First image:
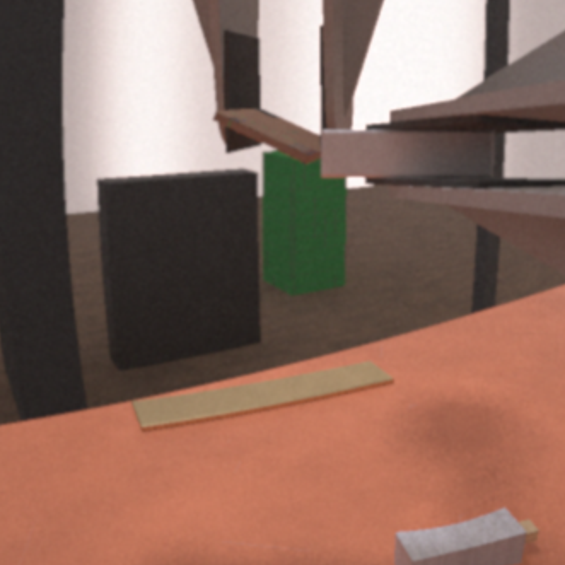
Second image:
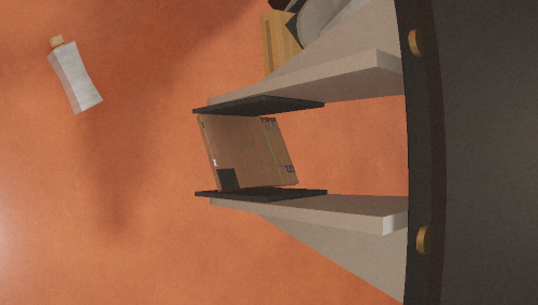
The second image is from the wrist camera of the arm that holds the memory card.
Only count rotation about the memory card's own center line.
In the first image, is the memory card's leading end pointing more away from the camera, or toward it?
Toward
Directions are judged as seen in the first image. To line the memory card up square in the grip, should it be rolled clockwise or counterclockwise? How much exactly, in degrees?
24.0 degrees counterclockwise
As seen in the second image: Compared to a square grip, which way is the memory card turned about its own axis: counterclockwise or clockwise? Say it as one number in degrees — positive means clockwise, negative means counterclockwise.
-24.0
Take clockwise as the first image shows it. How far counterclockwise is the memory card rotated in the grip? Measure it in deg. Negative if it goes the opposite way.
-24.0
